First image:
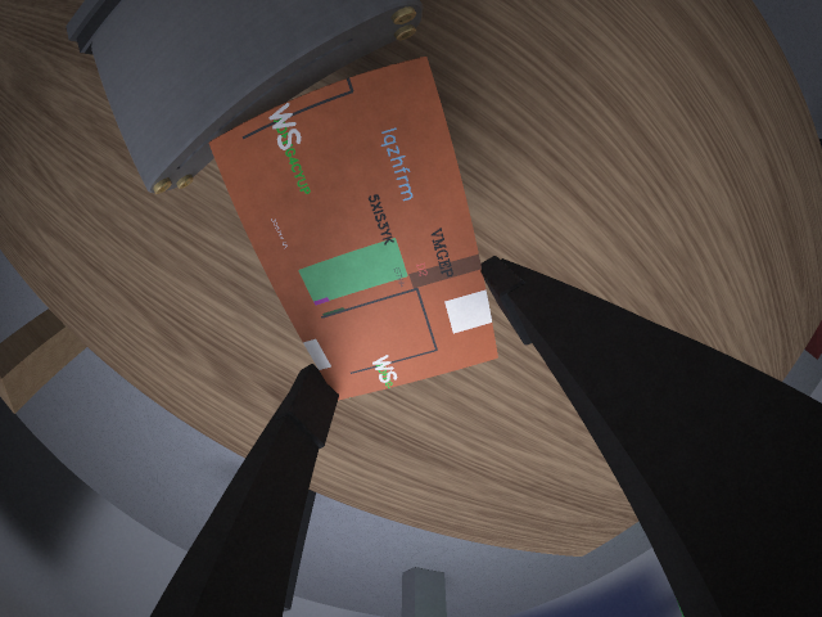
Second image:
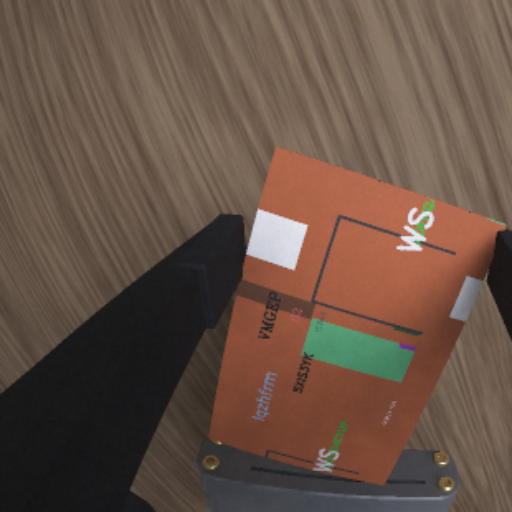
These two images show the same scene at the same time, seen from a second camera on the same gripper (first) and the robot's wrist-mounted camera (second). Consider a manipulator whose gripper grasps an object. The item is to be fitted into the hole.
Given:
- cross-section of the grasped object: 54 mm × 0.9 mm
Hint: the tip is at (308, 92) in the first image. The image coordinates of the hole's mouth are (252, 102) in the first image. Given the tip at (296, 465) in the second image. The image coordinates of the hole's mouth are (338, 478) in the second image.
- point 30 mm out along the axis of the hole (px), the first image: (310, 204)
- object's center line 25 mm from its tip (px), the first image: (343, 191)
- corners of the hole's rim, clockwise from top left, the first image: (178, 167), (348, 39), (350, 42), (181, 166)
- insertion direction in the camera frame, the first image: [-0.46, -0.80, -0.39]
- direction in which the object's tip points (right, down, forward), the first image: [-0.28, -0.81, -0.51]
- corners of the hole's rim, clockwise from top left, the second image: (253, 466), (422, 480), (423, 484), (252, 470)
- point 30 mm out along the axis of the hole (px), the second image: (347, 415)
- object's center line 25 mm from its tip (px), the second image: (317, 406)
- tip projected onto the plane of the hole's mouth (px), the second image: (296, 478)
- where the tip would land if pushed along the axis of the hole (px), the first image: (295, 70)
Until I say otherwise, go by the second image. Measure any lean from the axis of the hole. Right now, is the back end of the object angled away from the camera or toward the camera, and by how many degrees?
Away from the camera, 6 degrees
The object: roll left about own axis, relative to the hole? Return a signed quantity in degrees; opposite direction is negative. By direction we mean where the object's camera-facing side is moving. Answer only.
2
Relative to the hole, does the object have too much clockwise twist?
Yes.
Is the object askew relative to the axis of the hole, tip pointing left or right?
left
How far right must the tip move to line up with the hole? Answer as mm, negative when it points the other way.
12.9
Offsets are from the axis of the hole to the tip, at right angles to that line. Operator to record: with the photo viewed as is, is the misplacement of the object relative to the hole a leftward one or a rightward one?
Leftward
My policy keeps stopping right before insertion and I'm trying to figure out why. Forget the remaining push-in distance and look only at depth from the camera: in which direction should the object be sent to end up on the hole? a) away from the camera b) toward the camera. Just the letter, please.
a
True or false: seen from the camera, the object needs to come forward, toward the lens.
False
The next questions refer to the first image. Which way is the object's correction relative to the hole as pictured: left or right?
Left
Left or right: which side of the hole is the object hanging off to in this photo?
right
